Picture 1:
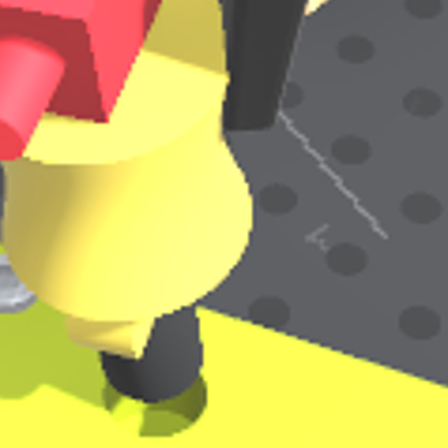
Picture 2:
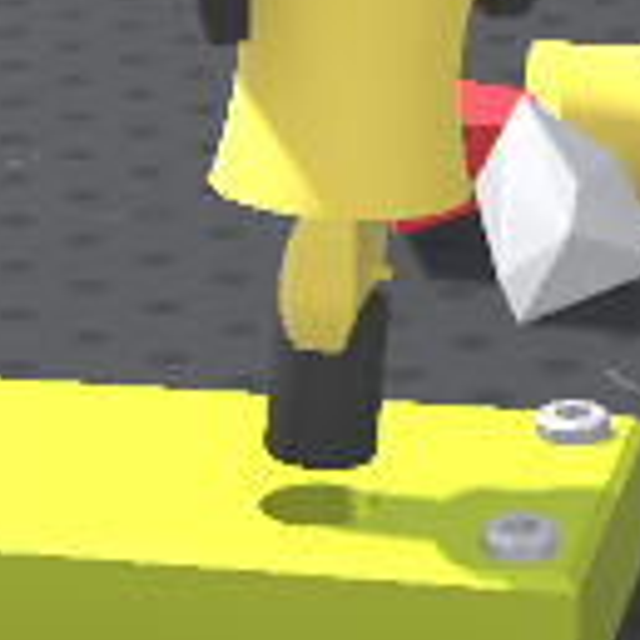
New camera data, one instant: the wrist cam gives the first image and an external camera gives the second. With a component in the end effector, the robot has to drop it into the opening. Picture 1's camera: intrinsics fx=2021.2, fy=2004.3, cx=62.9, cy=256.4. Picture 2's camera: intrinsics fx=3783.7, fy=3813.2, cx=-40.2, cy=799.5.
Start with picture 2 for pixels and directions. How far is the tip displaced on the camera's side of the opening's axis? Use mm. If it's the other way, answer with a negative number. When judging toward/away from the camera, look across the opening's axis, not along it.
0
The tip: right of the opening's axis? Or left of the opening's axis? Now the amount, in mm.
0 mm
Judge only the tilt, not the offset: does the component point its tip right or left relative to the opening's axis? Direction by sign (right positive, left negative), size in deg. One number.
-5
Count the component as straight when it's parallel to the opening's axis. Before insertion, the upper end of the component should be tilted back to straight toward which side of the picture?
Left
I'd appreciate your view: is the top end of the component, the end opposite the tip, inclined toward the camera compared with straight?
No
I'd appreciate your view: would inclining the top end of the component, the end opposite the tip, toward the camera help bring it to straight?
Yes
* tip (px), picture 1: (153, 361)
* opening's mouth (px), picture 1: (155, 393)
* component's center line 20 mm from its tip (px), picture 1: (127, 229)
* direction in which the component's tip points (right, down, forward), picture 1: [0.14, 0.58, 0.80]
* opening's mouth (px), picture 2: (318, 503)
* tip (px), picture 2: (320, 452)
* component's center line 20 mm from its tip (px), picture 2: (338, 206)
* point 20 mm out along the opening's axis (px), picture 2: (314, 265)
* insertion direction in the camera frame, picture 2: [0.06, 0.89, 0.45]
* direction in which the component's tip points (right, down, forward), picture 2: [-0.03, 0.91, 0.41]
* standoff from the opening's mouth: 5 mm
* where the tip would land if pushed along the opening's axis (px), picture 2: (320, 505)
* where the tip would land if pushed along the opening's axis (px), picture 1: (153, 389)
